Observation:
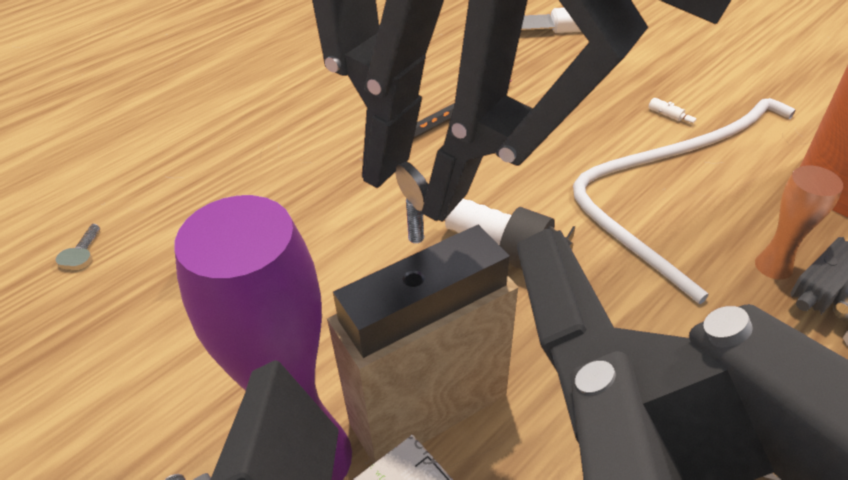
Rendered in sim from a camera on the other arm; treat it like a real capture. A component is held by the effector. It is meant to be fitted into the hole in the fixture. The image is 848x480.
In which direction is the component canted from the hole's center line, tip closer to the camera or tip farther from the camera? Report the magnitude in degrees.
0°
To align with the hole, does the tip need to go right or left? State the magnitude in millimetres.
left, 1.8 mm
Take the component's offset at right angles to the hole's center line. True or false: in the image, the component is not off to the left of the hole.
True
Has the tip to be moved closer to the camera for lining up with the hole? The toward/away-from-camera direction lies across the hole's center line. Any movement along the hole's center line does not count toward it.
yes
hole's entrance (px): (413, 278)
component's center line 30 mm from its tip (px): (413, 173)
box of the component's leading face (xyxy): [408, 232, 424, 244]
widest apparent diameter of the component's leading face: 16 px
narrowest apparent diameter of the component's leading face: 11 px
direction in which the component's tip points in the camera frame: [0.03, 0.70, 0.71]
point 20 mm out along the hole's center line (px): (411, 238)
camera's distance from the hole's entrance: 23.4 cm
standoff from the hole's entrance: 3.9 mm
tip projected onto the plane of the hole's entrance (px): (416, 245)
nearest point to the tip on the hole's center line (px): (413, 271)
